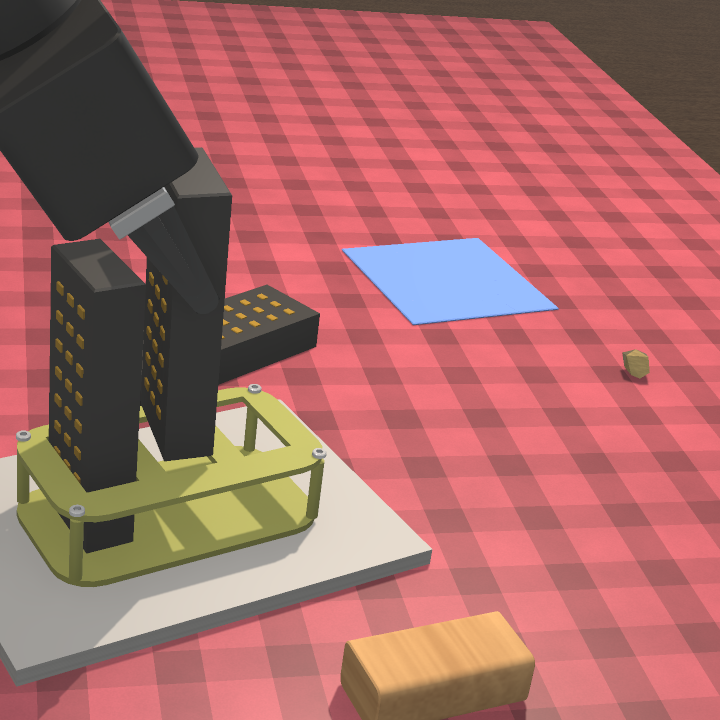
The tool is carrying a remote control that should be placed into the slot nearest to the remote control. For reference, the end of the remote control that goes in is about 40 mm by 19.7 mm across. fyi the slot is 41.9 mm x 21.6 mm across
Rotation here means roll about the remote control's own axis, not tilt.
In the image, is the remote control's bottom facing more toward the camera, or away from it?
away
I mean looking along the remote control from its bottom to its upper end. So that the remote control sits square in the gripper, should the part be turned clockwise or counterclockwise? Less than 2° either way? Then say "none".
none
